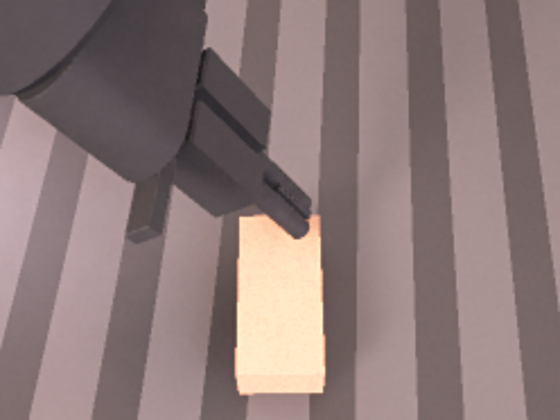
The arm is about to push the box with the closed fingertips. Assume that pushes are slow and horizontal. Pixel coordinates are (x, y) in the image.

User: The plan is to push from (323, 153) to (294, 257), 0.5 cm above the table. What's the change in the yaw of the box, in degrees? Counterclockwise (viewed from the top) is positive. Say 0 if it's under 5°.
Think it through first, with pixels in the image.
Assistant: In the image, it goes mostly down.
The center of mass is at (280, 302). Projected to the push's height, it's at (280, 308).
The push's line passes through the center of mass.
Pushing down, through the center of mass, slides it with almost no turn.
Answer: 0
